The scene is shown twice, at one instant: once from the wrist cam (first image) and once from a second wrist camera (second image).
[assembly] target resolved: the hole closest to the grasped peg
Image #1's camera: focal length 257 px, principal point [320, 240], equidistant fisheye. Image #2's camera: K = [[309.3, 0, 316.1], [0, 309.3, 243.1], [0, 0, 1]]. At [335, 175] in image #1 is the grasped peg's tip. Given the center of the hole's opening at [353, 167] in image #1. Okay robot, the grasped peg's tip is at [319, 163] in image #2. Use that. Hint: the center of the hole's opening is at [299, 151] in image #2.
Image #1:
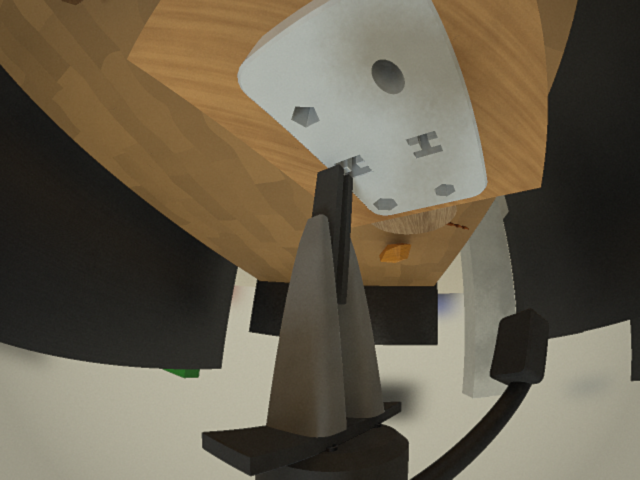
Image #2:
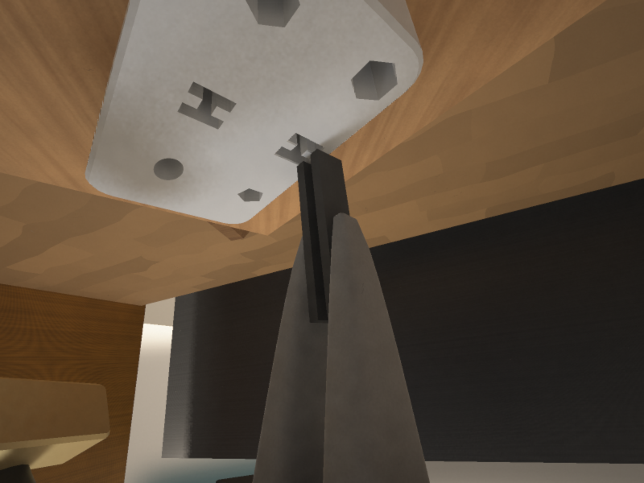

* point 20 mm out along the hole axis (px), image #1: [352, 200]
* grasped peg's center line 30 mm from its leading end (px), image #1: [331, 226]
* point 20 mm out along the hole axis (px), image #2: [303, 193]
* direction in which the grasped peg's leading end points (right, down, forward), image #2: [-0.09, -0.92, 0.39]
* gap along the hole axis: 1.2 mm
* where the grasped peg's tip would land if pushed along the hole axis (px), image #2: [318, 161]
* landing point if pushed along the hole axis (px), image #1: [335, 173]
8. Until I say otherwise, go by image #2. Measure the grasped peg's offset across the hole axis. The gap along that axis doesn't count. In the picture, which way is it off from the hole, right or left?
right
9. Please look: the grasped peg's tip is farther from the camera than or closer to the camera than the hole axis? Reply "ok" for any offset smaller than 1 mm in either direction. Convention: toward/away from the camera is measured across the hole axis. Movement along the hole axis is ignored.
farther
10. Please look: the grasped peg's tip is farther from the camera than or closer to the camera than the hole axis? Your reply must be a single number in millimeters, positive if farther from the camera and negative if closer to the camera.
7.7
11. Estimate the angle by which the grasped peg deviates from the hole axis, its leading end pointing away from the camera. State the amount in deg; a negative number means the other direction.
0
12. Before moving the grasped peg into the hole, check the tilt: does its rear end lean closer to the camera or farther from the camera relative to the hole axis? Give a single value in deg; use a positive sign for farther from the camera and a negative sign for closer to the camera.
0
